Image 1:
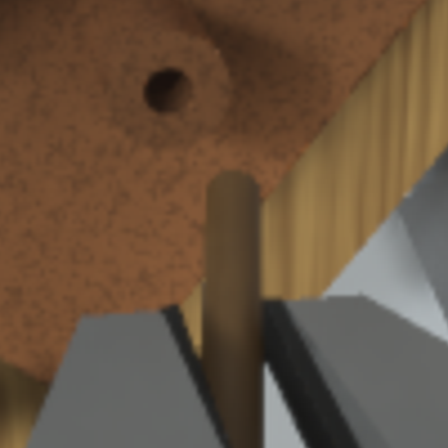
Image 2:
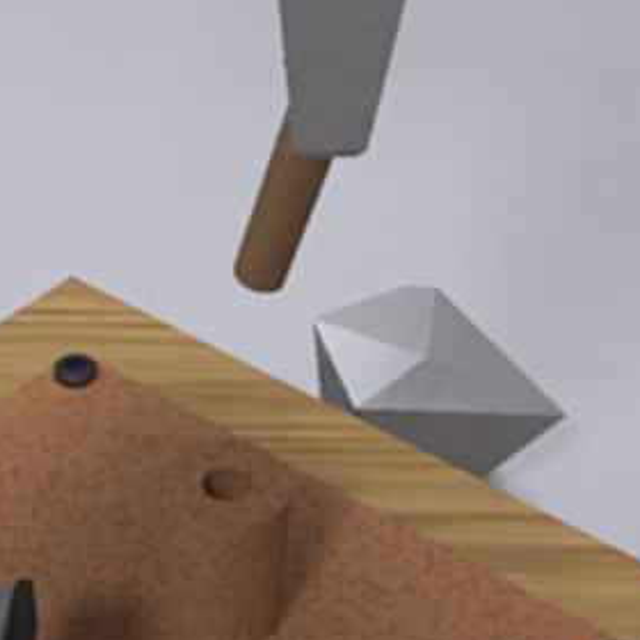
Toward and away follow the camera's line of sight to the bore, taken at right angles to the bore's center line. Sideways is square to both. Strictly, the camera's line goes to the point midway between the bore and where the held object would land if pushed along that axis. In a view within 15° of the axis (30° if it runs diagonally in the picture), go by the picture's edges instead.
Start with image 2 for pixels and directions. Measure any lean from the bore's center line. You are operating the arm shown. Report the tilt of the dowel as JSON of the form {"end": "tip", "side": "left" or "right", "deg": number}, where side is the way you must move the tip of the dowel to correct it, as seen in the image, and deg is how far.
{"end": "tip", "side": "right", "deg": 13}

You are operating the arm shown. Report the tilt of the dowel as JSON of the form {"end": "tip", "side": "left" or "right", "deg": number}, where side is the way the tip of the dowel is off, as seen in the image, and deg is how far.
{"end": "tip", "side": "left", "deg": 13}

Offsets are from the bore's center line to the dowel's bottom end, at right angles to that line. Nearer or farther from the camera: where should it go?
nearer

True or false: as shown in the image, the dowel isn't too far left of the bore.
True

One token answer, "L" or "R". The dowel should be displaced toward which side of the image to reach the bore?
L

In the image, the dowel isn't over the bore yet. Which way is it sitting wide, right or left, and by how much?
Right, 2.8 mm

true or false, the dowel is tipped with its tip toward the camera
false

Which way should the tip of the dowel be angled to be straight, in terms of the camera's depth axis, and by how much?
Toward the camera, 10°
